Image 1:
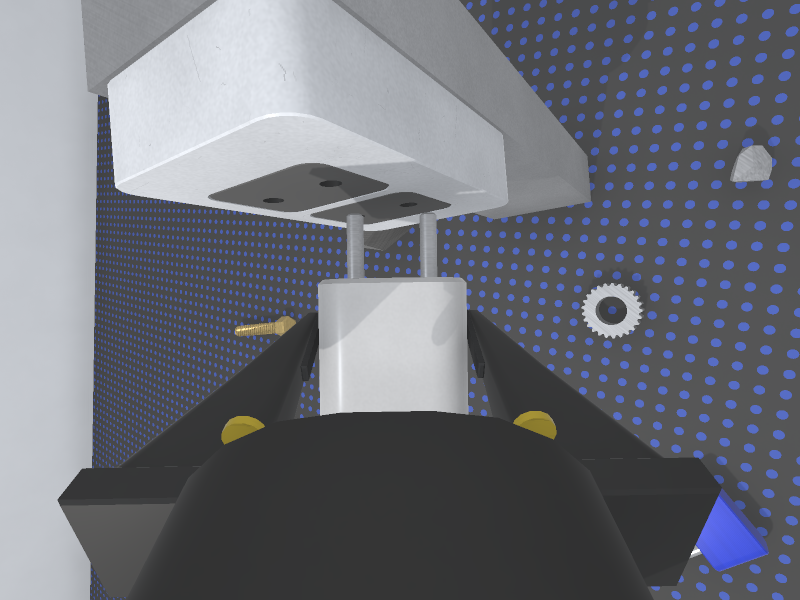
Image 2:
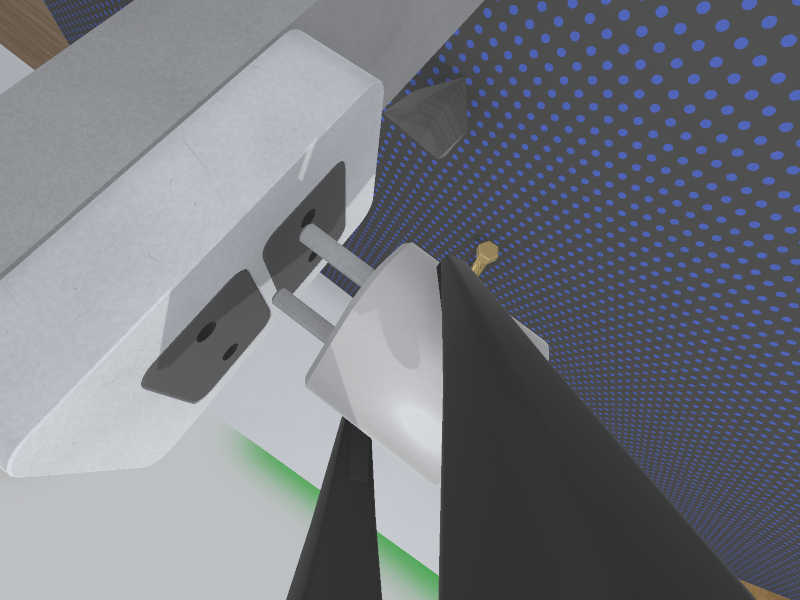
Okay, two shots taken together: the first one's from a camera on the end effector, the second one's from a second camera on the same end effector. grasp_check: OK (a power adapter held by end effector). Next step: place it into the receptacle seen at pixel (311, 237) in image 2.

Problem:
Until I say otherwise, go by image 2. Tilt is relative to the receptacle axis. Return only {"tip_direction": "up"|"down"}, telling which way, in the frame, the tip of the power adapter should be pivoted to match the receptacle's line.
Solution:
{"tip_direction": "down"}
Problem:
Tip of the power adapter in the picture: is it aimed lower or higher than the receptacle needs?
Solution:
higher
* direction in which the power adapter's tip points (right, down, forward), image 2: [-0.80, -0.60, 0.05]
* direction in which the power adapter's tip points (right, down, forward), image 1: [-0.02, -1.00, 0.00]
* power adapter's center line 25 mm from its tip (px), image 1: x=392, y=310
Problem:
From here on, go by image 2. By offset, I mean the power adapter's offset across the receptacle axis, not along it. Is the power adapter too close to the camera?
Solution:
Yes.
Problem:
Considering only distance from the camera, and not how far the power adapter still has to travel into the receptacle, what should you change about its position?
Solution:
Move it farther from the camera
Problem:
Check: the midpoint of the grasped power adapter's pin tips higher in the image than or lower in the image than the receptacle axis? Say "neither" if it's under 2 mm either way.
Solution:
lower
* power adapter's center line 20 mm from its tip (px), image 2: x=365, y=322
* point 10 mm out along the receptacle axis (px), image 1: x=384, y=244
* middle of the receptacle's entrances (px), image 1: x=381, y=210
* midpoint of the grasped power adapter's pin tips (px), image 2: x=289, y=264
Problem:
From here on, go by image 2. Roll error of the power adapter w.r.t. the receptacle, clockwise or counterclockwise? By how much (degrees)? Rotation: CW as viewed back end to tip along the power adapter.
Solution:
34 degrees clockwise
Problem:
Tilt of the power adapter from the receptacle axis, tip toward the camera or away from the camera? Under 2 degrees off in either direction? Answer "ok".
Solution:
toward
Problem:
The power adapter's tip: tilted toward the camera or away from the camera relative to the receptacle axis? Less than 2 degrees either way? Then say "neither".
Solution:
toward
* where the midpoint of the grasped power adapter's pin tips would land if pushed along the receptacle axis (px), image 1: x=390, y=197
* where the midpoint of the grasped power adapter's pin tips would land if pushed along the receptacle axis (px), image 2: x=273, y=253
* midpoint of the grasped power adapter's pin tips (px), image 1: x=391, y=214
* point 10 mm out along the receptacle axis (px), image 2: x=344, y=260
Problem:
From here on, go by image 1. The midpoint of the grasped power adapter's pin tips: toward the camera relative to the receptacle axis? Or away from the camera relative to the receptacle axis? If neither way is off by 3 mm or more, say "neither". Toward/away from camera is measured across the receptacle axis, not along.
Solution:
toward
